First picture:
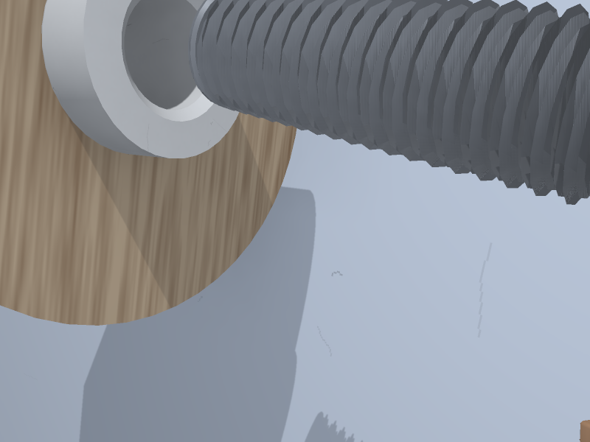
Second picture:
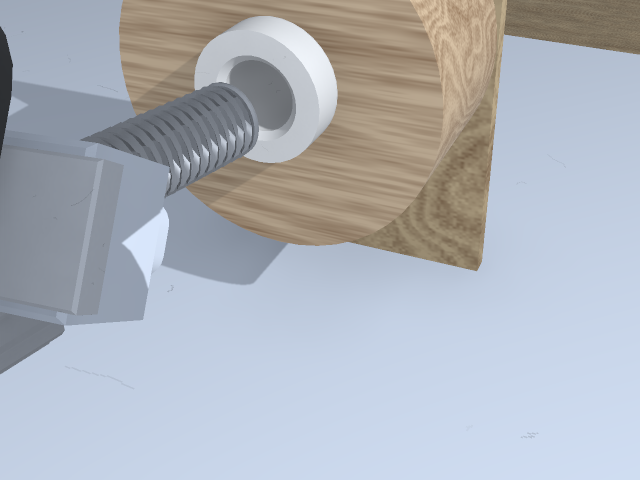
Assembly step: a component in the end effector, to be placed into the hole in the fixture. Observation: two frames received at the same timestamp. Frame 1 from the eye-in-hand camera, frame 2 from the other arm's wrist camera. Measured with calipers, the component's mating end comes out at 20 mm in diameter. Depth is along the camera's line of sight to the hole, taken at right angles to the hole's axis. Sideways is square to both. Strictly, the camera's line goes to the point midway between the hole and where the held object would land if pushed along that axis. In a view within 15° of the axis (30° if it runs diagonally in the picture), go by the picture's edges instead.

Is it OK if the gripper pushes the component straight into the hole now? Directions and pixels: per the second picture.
No. Swing the component's back end 9.2° toward the bottom of the picture and 5.4° nearer to the camera, pivoting on its tip. Then guide it straight in.
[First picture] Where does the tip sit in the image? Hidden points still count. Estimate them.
[233, 48]
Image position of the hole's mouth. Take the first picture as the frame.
[179, 51]
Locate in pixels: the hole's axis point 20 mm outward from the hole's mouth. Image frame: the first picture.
[266, 46]
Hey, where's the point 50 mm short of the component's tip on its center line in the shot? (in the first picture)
[541, 101]
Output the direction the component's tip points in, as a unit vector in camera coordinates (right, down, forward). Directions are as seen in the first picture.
[-0.73, -0.31, 0.61]
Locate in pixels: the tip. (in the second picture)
[230, 118]
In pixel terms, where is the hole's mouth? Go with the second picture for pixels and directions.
[255, 99]
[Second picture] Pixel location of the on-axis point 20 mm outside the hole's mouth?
[216, 130]
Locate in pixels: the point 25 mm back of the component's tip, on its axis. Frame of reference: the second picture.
[161, 152]
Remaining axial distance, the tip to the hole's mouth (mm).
13 mm
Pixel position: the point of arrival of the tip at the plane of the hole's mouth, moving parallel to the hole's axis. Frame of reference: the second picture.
[255, 99]
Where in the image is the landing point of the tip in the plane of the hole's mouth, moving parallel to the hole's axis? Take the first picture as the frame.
[179, 51]
